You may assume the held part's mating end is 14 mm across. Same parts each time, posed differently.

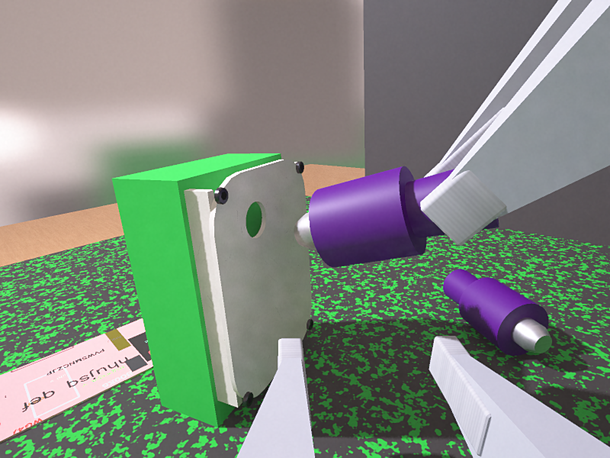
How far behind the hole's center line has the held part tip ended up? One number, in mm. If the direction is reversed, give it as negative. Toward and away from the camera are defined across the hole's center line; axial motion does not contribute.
+3.1
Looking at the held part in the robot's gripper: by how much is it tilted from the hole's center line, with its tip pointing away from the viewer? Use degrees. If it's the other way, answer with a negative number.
+5
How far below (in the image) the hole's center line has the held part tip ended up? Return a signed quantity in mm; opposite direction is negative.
+3.7
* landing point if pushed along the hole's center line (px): (259, 229)

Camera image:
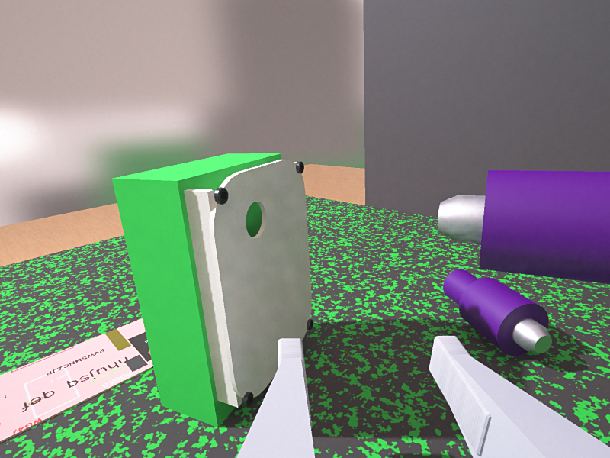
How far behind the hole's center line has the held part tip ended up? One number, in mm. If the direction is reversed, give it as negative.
-1.7
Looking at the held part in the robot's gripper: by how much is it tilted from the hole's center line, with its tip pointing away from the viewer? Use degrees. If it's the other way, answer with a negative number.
0
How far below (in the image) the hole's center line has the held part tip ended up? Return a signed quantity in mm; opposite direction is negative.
-5.7
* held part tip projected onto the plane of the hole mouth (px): (255, 205)

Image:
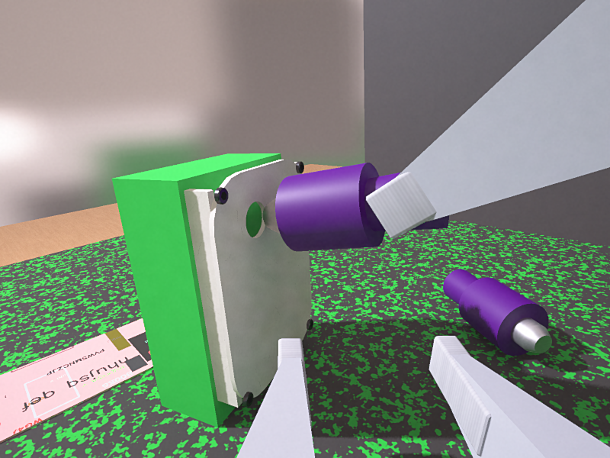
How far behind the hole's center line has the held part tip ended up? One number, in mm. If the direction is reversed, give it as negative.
+4.2
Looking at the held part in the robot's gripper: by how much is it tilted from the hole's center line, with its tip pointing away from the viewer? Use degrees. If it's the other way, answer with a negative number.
+3
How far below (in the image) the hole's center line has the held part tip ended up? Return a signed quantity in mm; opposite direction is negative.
-1.6
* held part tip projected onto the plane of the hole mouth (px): (262, 216)

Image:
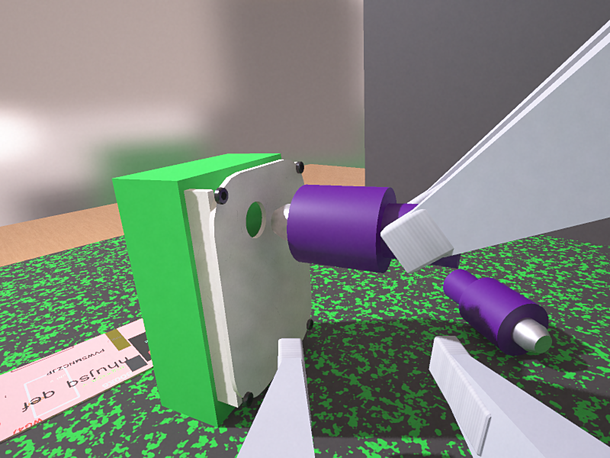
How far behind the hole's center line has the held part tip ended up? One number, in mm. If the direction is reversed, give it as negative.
+2.0
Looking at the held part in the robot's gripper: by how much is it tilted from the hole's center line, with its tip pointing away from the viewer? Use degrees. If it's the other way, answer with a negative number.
0
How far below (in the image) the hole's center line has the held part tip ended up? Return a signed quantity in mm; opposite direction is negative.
-0.1
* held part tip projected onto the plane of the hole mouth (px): (259, 219)

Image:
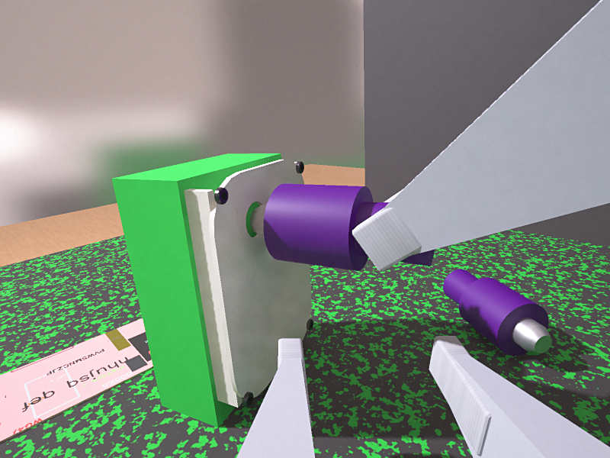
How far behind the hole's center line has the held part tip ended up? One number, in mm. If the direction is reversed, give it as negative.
0.0
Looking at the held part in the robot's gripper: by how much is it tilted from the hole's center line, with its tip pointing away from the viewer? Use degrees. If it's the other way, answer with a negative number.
0
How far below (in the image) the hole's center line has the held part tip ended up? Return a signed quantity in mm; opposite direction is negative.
0.0
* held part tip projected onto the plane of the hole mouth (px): (256, 219)

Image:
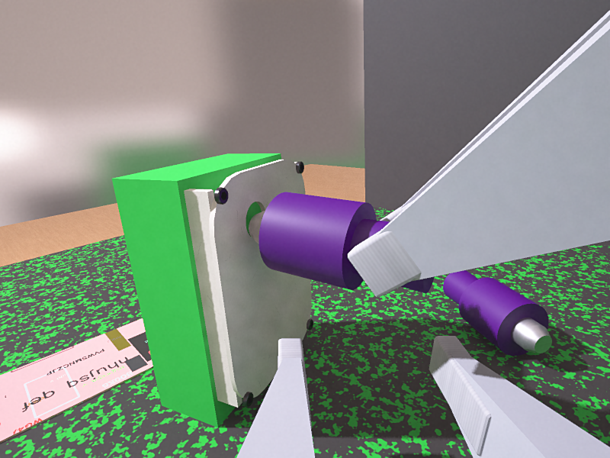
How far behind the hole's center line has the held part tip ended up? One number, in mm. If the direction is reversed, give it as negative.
-2.6
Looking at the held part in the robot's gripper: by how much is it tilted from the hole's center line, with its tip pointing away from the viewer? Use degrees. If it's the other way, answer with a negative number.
+4
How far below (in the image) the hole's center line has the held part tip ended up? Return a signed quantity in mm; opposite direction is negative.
+2.4
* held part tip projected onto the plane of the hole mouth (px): (252, 225)

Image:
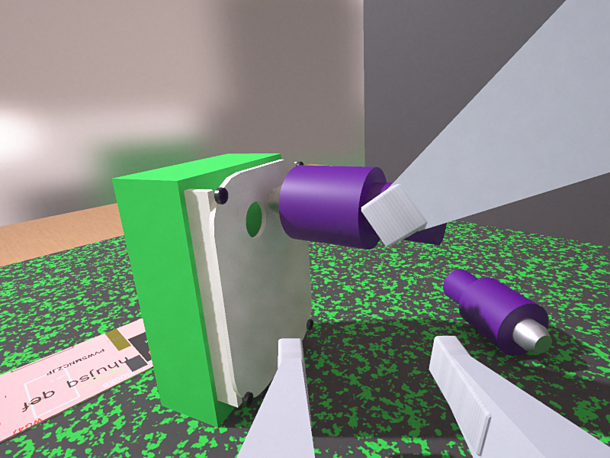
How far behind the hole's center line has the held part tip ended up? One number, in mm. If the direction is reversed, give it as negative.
+8.9
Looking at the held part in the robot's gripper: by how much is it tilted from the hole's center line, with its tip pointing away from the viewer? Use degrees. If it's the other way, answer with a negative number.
+5
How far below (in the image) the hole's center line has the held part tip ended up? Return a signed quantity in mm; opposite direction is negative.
-8.2
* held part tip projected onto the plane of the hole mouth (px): (269, 200)
